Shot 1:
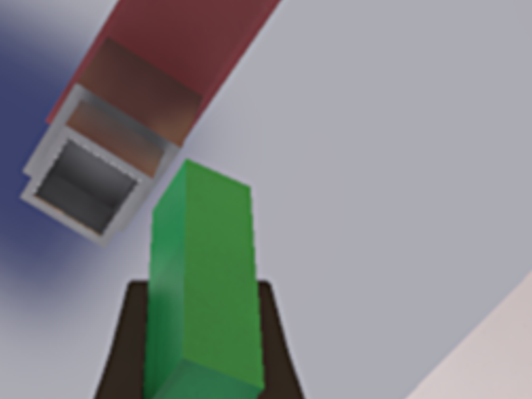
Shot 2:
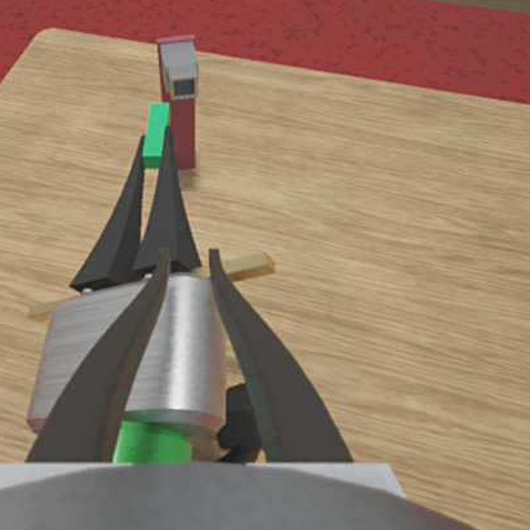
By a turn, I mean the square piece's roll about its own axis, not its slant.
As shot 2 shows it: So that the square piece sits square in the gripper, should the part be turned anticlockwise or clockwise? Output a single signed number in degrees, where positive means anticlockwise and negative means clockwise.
28
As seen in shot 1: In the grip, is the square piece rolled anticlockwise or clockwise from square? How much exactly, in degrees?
clockwise, 28°
